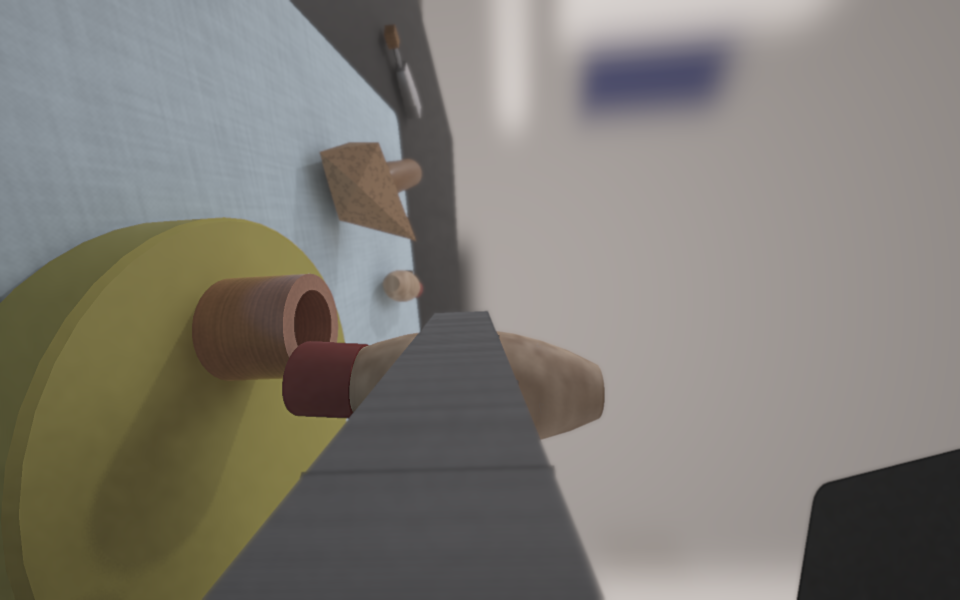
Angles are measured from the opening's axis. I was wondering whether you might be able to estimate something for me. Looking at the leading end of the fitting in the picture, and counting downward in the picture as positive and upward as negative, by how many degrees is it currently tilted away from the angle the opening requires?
-5.0°
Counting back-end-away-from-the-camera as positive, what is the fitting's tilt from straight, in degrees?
2.2 degrees
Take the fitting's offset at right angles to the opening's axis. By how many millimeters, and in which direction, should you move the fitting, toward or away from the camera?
11.0 mm away from the camera
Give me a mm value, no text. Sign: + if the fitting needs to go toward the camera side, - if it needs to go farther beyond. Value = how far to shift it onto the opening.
-11.0
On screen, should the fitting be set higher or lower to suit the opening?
higher
